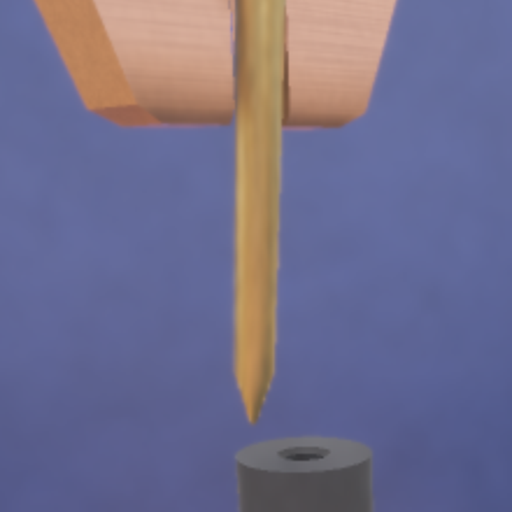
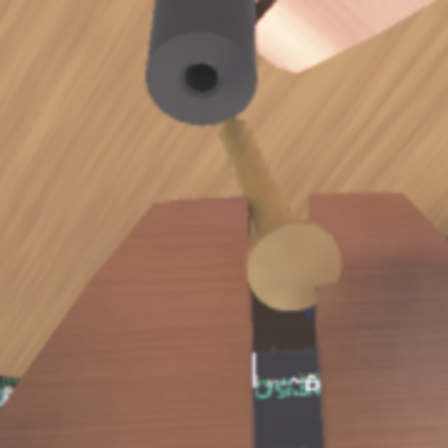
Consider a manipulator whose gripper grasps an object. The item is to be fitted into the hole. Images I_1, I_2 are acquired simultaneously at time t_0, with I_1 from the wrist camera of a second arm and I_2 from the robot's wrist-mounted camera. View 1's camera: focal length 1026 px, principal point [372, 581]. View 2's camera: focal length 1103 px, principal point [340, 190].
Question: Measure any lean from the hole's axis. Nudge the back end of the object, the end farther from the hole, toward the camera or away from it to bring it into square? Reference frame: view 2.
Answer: Away from it
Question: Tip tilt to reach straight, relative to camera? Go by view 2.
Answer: 17° toward the camera.
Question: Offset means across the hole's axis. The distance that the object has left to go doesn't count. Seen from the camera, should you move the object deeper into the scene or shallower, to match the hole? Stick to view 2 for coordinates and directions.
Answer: Shallower
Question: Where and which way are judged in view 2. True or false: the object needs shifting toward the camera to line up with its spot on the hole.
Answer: True
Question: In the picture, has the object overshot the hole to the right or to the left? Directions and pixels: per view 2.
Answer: It has overshot to the right.
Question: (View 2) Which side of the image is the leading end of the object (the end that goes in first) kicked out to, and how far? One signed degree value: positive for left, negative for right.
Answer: 8°
